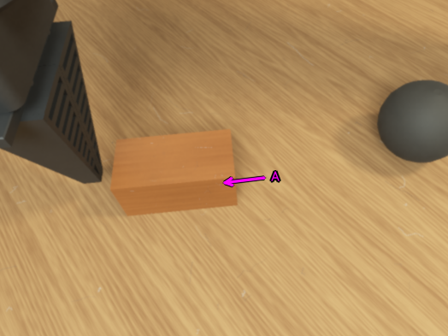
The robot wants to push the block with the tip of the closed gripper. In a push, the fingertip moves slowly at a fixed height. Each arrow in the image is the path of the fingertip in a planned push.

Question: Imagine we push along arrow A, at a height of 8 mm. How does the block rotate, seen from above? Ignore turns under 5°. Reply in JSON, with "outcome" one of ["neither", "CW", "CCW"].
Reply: {"outcome": "neither"}
